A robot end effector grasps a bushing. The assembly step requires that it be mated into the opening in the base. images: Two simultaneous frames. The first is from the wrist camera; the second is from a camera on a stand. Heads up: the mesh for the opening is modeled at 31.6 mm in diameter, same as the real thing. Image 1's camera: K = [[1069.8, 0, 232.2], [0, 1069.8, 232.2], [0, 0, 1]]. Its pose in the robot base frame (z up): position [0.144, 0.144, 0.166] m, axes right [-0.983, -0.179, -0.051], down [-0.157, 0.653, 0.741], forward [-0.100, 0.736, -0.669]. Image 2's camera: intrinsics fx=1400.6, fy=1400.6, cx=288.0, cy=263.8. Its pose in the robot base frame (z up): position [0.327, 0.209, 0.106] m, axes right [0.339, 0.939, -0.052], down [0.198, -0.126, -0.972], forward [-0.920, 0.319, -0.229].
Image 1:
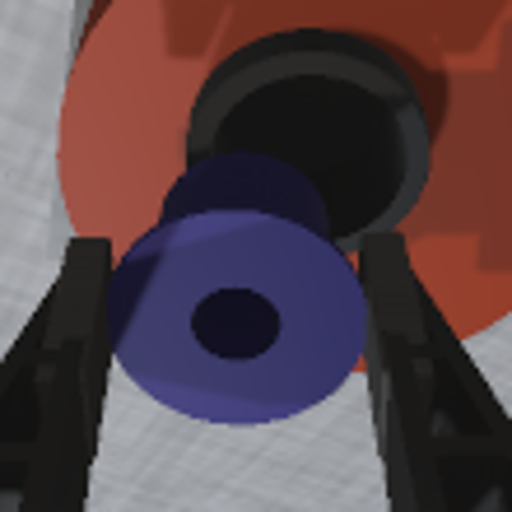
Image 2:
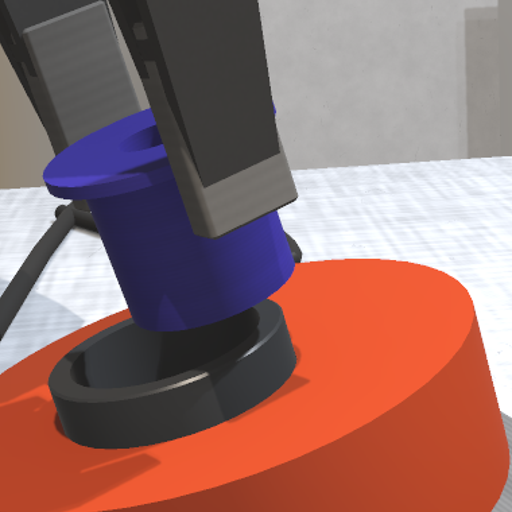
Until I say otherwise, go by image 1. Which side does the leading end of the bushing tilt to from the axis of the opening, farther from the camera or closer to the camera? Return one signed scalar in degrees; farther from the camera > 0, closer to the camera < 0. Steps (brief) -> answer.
If it were straight, the bushing would be seen about 35° from end-on
It's seen about 31° from end-on
Its back end leans 35 - 31 = 4° closer to the camera, so its leading end points farther from the camera
Answer: 4

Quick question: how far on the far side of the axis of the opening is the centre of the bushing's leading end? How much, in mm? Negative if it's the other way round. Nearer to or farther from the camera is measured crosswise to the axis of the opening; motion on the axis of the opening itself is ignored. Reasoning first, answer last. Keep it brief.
Image 1: leading end at (243, 227), opening at (308, 164)
Image 2: leading end at (213, 288), opening at (164, 343)
Let g be the gap along the axis, d the offset away from image 1's camera, and s the offset to the right in image 1
s ≈ -10.6 mm
In image 1 it looks 8.8 mm out along the axis: 0.52 g + 0.85 d + 0.05 s = 8.8
In image 2 it looks 5.7 mm out along the axis: 0.95 g + 0.13 d + 0.29 s = 5.7
Solving: g = 8.4 mm, d = 5.8 mm
Answer: 5.8

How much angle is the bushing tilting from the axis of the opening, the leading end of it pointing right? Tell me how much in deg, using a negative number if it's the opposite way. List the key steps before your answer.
Leading end at (243, 227)
20 mm back along its center line: (237, 300)
If it were straight, that would be at (243, 308)
The difference has a component of 5.0 px left
At about 7.12 px/mm, that's 5.0 / 7.12 = 0.7 mm
Its back end leans asin(0.7 / 20) = 2° that way, so its leading end points right
Answer: 2

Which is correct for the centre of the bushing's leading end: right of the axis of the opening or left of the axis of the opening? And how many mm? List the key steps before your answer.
Leading end at (243, 227), opening at (308, 164)
Gap along the axis ≈ 8.5 mm
Pushed straight in, it lands at (243, 197)
Its miss has a component of 66.2 px left
Scale that way ≈ 6.23 px/mm
Offset = 66.2 / 6.23 = 10.6 mm
Answer: 10.6 mm left
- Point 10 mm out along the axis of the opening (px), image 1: (311, 198)
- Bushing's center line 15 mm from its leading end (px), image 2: (181, 200)
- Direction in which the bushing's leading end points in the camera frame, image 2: [0.30, 0.88, 0.36]
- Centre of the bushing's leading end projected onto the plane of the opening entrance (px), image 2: (228, 338)

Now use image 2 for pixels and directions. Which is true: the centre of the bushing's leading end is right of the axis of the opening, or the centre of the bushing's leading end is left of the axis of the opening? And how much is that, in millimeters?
9.8 mm right

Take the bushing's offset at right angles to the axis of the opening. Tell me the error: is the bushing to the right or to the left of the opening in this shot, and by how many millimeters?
To the right, 9.8 millimeters
